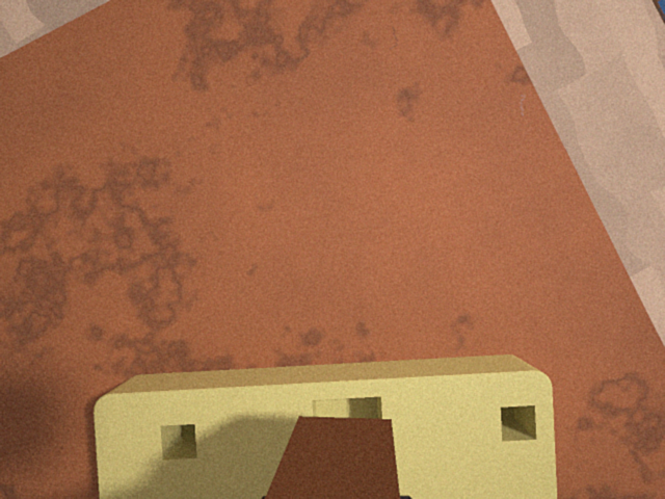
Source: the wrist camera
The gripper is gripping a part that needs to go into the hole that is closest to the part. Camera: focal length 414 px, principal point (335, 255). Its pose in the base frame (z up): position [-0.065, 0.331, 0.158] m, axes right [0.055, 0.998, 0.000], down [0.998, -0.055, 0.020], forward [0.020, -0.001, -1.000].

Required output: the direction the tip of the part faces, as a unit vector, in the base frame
[-0.01, 0.09, -1.00]

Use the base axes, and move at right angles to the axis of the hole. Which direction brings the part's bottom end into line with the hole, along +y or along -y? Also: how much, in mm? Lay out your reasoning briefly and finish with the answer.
Move right ≈ 1.4 mm, along [-0.01, 1.00, 0.00]
Move to the far side ≈ 8.7 mm, along [1.00, 0.01, 0.00]
y: 1.4 × 1.0 + 8.7 × 0.01 = 1.5 mm
Answer: 1.5 mm +y

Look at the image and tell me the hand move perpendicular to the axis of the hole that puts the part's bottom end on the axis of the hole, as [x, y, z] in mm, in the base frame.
[8.7, 1.5, 0.0]

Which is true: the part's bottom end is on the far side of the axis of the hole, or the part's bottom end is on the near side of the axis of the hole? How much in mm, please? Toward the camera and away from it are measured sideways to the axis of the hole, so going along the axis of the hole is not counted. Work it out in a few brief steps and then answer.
Tip at (345, 461), hole at (348, 432)
Gap along the axis ≈ 34.7 mm
Pushed straight in, it lands at (342, 407)
Its miss has a component of 25.8 px to the near side
Scale that way ≈ 2.98 px/mm
Offset = 25.8 / 2.98 = 8.7 mm
Answer: 8.7 mm to the near side

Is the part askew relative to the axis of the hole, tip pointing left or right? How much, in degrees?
5 degrees right

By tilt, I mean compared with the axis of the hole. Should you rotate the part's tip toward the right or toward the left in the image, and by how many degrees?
Toward the left, 5°

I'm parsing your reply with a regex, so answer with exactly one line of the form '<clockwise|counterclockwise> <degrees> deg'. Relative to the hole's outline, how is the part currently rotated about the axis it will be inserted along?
clockwise 3 deg

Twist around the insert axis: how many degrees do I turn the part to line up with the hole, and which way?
3°, counterclockwise

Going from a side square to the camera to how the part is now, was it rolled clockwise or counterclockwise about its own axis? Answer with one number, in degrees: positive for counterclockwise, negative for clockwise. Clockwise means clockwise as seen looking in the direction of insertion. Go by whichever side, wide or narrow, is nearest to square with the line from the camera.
7
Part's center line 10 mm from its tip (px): (342, 484)
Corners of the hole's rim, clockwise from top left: (312, 400), (381, 396), (384, 465), (315, 468)
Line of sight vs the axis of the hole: 24 degrees
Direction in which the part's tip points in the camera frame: [0.09, -0.04, 1.00]
